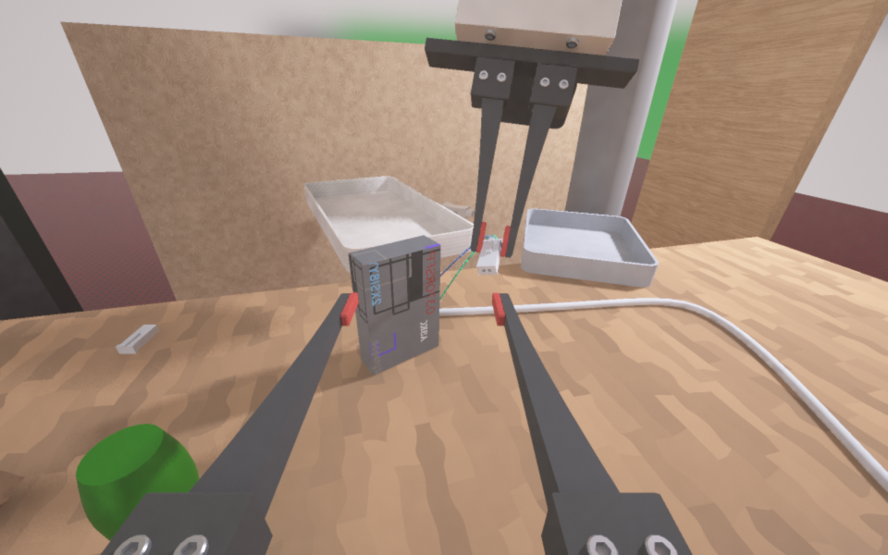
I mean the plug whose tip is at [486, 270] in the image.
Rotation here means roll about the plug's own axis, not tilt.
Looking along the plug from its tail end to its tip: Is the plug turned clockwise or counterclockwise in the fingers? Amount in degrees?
17 deg clockwise
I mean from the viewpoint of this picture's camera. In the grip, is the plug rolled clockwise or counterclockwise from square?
Counterclockwise
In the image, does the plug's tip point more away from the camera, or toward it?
Toward
